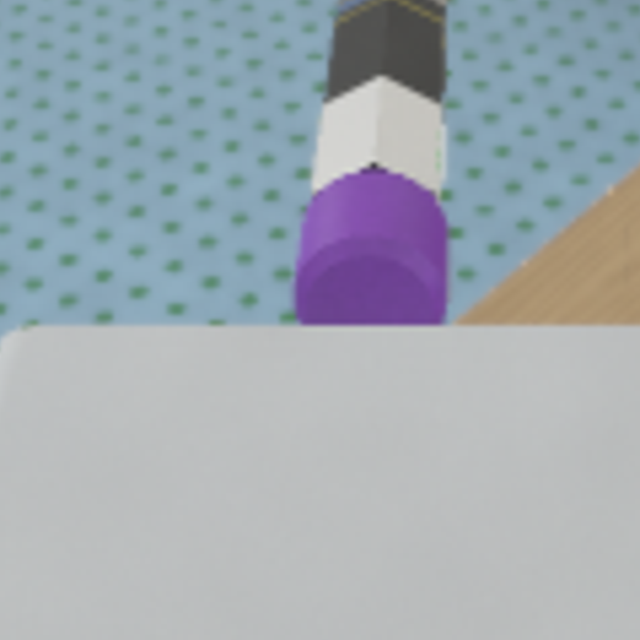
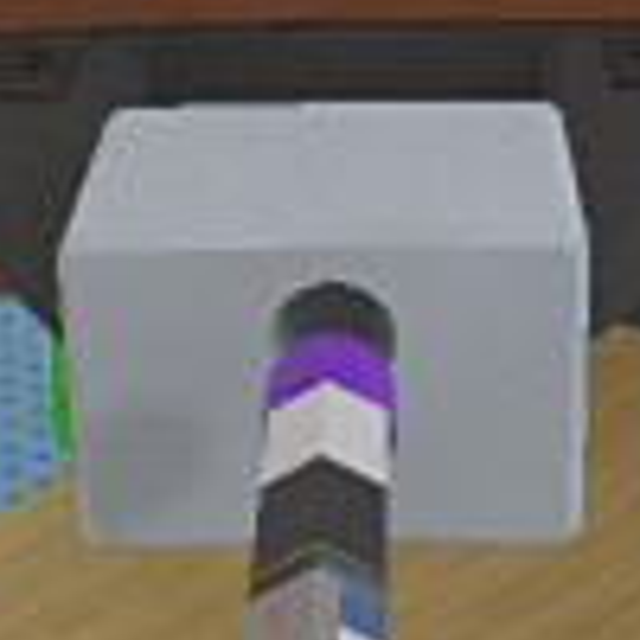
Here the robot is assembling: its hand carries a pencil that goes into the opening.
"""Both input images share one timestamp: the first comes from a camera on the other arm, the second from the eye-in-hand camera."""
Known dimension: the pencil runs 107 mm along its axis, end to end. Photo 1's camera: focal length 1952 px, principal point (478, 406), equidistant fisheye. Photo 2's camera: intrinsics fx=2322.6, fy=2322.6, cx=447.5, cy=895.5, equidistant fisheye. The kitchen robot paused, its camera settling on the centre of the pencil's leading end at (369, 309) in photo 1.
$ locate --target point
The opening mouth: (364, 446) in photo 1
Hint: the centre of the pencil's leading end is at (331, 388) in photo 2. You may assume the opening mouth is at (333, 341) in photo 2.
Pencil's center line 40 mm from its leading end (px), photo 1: (390, 43)
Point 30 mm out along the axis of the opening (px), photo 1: (382, 198)
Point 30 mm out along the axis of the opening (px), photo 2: (323, 490)
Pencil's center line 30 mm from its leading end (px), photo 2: (321, 556)
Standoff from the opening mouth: 13.4 mm
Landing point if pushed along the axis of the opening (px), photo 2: (335, 328)
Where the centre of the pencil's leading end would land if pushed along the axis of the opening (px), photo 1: (360, 430)

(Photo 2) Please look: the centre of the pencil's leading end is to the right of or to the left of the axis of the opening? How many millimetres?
Right, 0.1 mm

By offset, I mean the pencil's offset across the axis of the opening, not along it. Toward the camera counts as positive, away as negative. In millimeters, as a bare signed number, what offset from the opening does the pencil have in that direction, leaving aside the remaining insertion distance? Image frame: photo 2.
1.3

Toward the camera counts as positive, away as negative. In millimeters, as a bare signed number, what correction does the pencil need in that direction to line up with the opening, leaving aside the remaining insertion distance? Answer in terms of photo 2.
-1.3

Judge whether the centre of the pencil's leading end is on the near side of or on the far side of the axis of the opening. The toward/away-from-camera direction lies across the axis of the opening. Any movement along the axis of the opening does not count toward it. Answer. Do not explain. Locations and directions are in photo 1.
Near side

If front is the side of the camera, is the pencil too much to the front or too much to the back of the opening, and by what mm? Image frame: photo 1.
Too much to the front, 1.3 mm.
